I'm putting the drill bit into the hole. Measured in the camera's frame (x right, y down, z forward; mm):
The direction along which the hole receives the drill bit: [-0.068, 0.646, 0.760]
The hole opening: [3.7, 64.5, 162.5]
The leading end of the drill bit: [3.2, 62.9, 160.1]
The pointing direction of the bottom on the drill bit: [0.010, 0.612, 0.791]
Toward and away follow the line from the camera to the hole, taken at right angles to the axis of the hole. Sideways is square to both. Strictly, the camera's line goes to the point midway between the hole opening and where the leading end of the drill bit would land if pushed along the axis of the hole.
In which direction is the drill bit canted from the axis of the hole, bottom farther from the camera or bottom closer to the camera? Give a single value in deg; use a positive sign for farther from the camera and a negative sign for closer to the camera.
+3.7
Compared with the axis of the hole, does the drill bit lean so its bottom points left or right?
Right
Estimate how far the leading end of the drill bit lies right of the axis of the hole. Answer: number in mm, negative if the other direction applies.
-1
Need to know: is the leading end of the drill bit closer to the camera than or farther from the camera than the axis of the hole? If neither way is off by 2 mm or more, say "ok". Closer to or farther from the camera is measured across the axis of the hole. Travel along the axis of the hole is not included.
ok
